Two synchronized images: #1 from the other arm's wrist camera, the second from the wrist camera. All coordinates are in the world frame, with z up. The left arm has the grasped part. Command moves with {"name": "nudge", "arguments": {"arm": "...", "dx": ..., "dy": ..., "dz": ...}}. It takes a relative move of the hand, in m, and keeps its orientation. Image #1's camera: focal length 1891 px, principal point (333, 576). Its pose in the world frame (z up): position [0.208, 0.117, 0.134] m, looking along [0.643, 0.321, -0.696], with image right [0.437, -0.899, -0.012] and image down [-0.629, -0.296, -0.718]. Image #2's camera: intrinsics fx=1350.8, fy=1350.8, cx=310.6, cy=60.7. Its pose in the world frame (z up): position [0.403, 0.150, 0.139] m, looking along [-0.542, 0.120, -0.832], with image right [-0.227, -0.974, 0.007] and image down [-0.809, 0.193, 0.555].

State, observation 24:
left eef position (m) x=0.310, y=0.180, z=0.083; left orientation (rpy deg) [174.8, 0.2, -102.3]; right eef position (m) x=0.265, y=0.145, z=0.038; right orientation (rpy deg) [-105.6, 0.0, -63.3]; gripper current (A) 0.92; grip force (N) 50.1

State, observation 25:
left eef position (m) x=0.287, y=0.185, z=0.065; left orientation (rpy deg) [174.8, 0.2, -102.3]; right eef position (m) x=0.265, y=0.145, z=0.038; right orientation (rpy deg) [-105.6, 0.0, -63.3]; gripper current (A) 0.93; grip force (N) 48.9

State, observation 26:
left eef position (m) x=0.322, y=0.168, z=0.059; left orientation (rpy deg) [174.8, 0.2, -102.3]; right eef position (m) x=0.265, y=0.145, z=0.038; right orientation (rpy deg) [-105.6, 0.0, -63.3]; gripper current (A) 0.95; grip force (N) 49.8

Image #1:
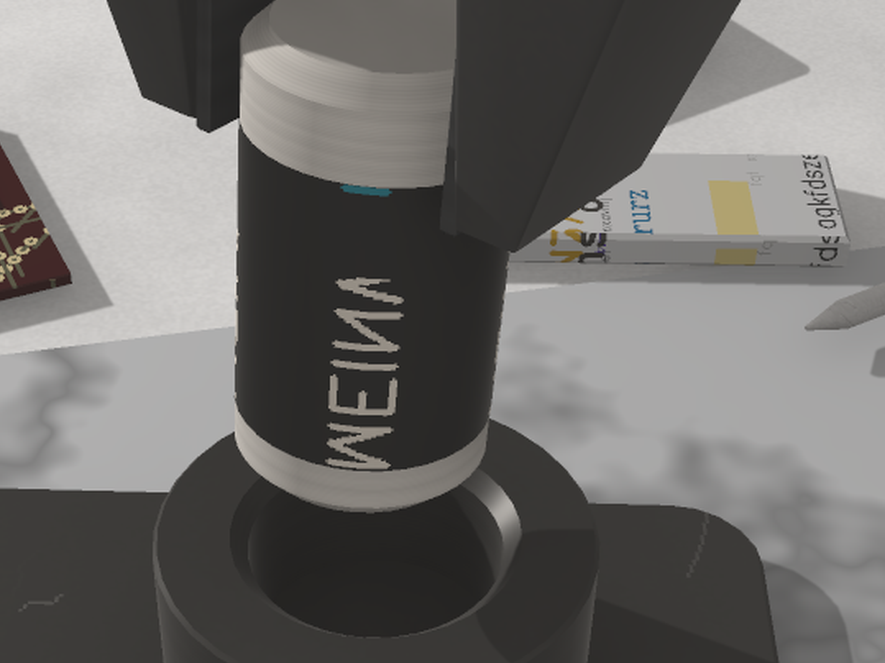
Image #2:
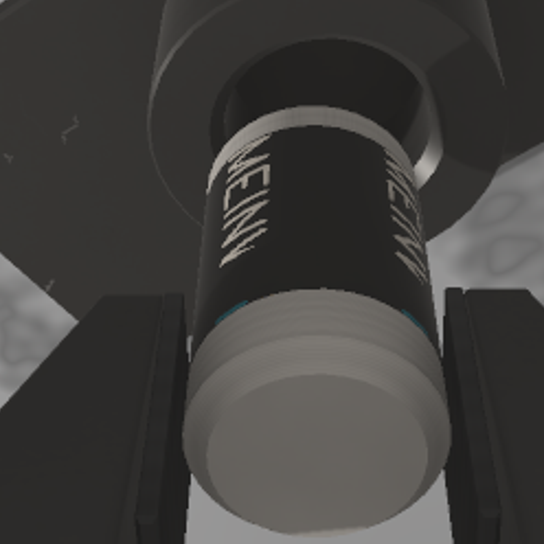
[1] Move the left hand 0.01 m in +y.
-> {"name": "nudge", "arguments": {"arm": "left", "dx": 0.000, "dy": 0.010, "dz": 0.000}}

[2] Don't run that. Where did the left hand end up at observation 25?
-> x=0.287, y=0.185, z=0.065

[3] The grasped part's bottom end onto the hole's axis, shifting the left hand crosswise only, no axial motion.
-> {"name": "nudge", "arguments": {"arm": "left", "dx": 0.000, "dy": -0.002, "dz": 0.000}}
